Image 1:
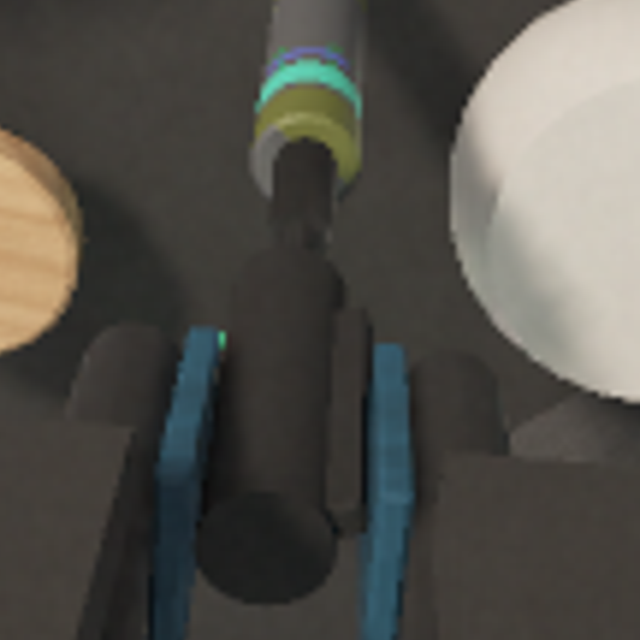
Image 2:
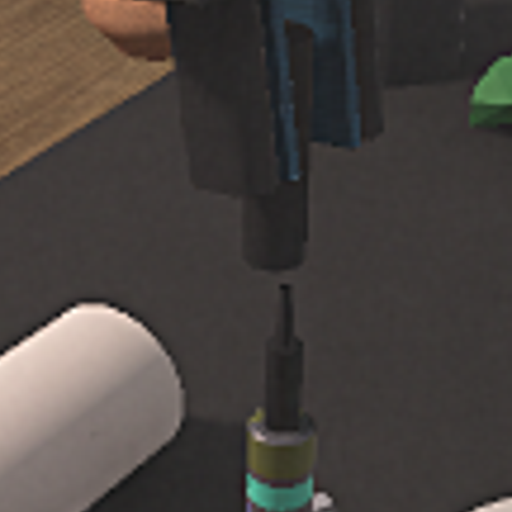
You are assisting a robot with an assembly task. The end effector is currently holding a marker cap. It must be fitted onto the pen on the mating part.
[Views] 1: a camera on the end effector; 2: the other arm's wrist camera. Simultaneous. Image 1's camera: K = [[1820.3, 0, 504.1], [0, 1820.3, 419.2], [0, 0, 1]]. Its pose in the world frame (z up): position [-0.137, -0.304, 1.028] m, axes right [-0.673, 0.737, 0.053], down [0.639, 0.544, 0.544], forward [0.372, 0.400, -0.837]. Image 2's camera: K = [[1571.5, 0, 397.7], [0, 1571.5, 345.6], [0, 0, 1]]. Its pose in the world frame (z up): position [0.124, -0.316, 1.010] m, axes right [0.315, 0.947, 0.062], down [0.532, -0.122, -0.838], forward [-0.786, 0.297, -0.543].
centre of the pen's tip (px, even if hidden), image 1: [294, 290]
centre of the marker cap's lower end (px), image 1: [289, 295]
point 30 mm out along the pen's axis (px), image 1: [277, 488]
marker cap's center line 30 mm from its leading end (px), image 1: [270, 501]
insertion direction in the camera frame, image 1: [-0.05, -0.54, 0.84]
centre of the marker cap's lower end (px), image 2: [274, 256]
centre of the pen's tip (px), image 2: [285, 286]
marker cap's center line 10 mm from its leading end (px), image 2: [275, 197]
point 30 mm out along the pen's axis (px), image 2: [290, 104]
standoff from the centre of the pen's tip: 5 mm
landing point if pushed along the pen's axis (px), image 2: [273, 283]
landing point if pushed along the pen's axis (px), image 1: [291, 269]
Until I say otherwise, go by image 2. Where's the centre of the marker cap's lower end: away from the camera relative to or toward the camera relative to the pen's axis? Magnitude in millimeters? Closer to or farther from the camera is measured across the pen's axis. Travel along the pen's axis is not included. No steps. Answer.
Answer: away, 1 mm
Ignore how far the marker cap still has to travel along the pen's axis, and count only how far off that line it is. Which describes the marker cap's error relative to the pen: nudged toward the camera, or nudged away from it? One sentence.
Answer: It's nudged away from the camera.
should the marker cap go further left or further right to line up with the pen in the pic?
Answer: further right
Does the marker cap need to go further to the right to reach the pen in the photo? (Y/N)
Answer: Y
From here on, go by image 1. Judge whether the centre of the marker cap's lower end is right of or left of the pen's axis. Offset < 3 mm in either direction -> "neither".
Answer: neither
